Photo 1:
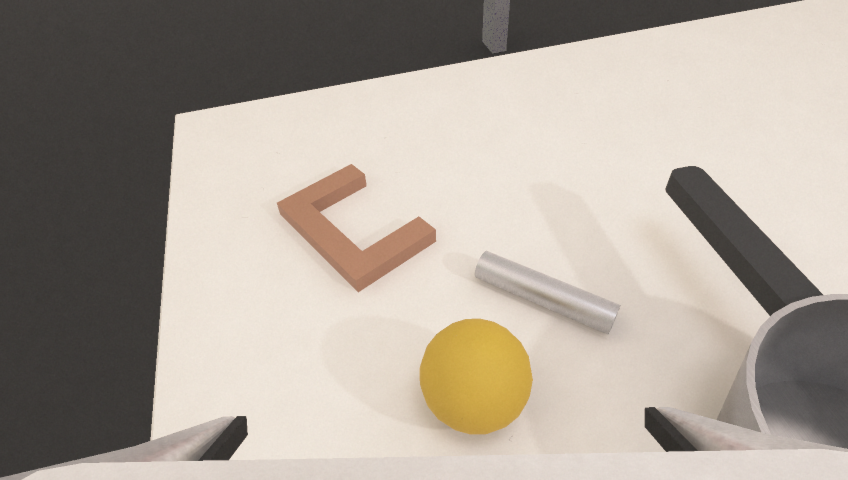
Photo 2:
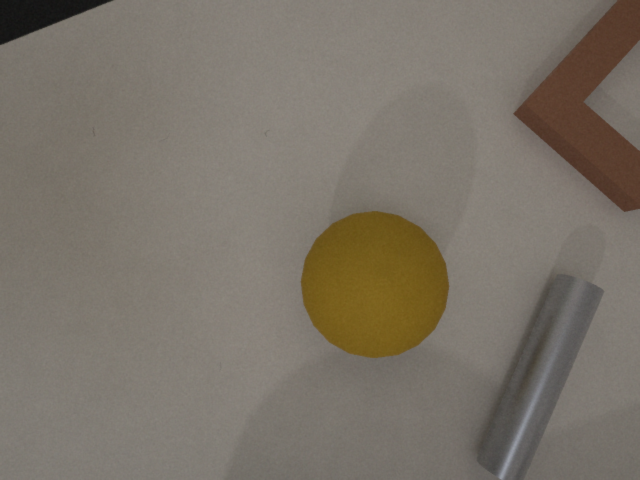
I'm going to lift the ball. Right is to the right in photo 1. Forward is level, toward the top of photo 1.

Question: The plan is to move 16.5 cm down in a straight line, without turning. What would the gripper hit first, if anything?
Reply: Nothing
